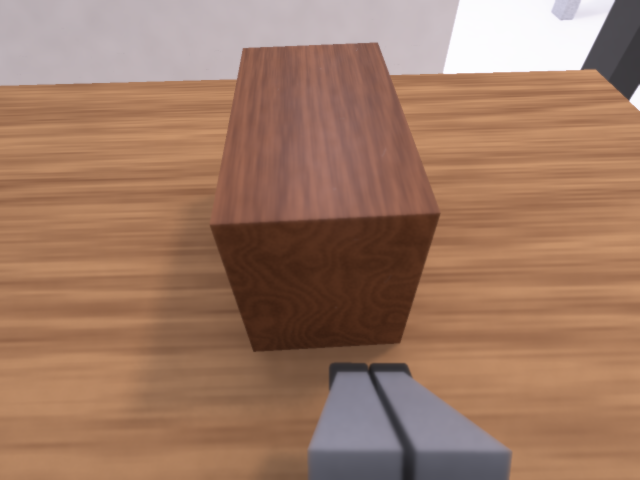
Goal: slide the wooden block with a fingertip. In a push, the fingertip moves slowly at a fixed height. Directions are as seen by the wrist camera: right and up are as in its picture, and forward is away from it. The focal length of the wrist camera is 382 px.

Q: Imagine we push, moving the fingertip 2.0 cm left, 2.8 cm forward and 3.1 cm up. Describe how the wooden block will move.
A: It slides, and turns clockwise by about 10° (seen from above).
